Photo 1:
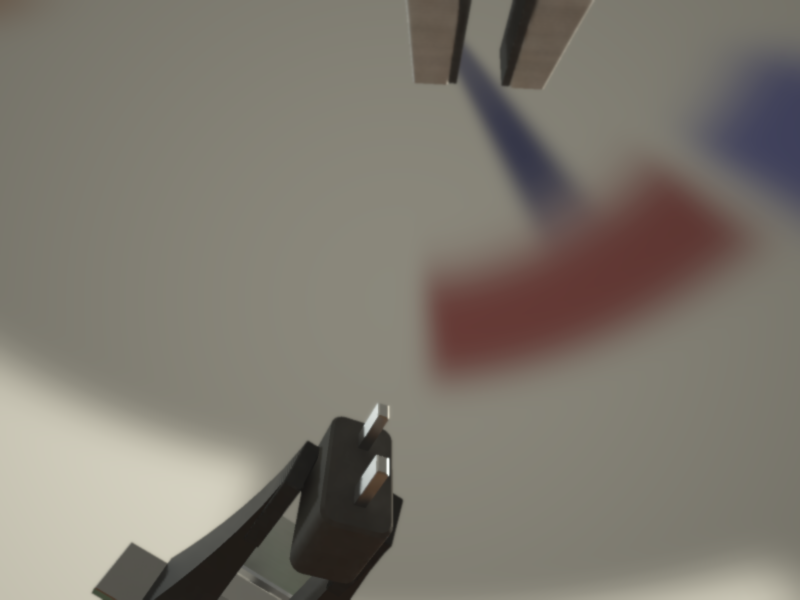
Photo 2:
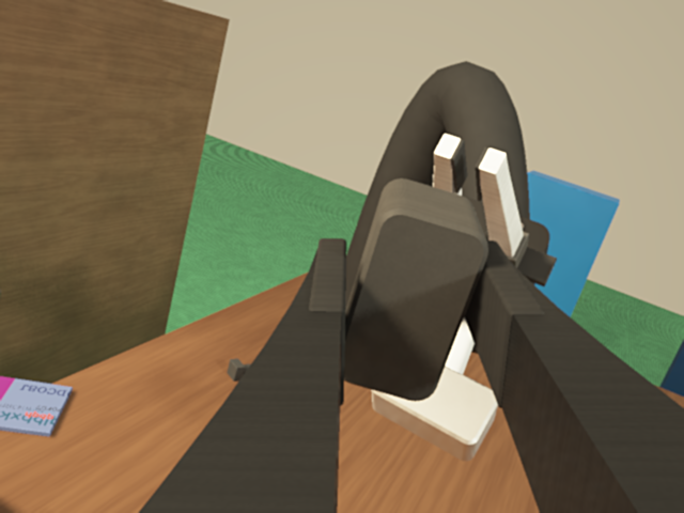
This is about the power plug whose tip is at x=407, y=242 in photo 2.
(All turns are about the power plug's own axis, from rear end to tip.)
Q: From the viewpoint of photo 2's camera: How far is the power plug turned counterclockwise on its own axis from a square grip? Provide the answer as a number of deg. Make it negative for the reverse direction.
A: -15

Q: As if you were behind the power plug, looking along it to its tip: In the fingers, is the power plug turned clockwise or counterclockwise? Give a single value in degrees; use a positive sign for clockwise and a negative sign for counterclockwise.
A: 15

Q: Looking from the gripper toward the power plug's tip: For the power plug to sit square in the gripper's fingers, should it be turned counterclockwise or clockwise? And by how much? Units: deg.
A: Counterclockwise, 15°

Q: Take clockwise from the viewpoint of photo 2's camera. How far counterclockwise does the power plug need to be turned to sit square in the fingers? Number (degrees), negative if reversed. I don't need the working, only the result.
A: 15
